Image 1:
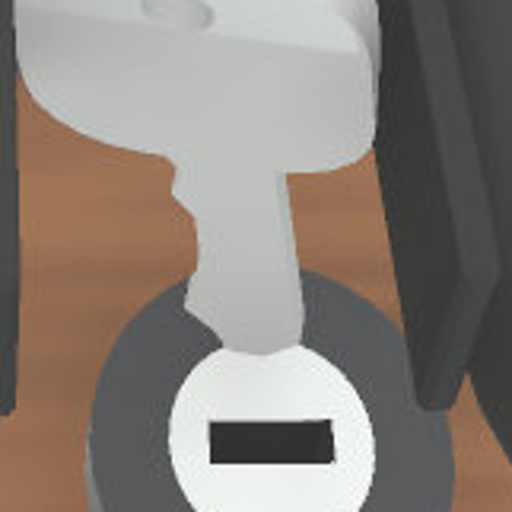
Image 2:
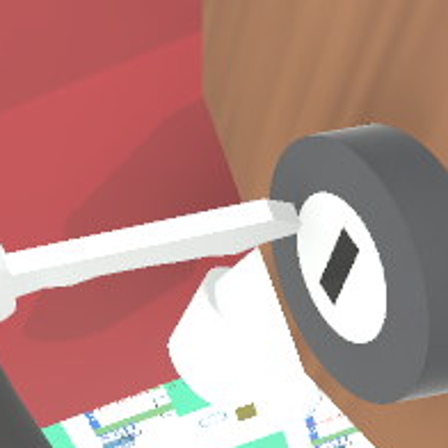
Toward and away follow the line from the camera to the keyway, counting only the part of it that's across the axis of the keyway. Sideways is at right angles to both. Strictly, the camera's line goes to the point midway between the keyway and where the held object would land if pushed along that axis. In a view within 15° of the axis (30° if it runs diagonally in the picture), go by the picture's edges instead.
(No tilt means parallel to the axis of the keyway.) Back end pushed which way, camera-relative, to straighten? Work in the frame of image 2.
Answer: Toward the camera.
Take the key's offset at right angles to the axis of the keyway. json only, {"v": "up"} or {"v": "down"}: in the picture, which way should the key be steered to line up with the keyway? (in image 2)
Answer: {"v": "down"}
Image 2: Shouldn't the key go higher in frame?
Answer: No
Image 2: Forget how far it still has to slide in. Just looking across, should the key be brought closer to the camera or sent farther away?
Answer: closer
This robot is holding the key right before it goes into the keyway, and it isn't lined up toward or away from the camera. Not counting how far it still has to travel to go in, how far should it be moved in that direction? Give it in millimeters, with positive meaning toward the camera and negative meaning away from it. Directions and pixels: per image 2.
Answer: +4.6 mm
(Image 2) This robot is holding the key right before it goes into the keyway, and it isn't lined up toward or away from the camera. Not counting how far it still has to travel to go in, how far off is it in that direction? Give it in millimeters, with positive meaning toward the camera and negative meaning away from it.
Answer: -4.6 mm
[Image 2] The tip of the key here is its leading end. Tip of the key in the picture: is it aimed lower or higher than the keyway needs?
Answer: higher
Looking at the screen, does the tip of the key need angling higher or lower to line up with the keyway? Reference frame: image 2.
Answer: Lower
